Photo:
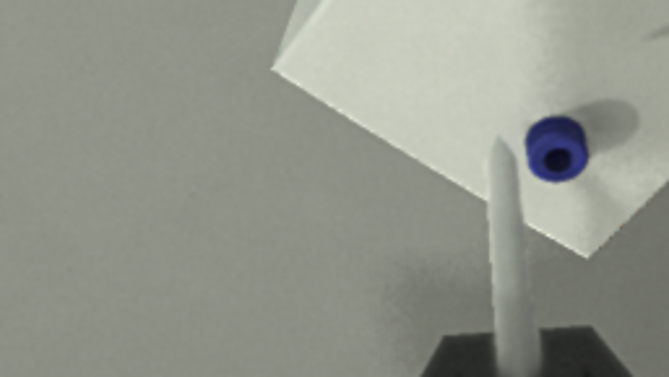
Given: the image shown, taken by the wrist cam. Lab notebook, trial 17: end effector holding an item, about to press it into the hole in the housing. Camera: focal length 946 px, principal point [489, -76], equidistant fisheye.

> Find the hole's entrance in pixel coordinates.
[558, 160]

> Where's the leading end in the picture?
[498, 137]

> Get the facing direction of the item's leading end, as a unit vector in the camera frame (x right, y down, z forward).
[-0.04, -0.33, 0.94]

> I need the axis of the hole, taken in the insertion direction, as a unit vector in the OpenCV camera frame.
[-0.02, -0.35, 0.94]

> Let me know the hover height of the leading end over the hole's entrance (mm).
4.6

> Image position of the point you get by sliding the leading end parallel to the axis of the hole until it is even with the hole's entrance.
[497, 108]

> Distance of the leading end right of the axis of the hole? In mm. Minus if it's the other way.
-4.9

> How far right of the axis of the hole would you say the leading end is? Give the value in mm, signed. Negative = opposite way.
-4.9

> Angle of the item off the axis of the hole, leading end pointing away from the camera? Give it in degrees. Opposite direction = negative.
1

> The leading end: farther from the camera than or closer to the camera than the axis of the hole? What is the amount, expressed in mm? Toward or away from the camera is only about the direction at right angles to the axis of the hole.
6.2 mm closer

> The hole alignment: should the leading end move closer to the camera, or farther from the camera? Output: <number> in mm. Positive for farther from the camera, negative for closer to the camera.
6.2
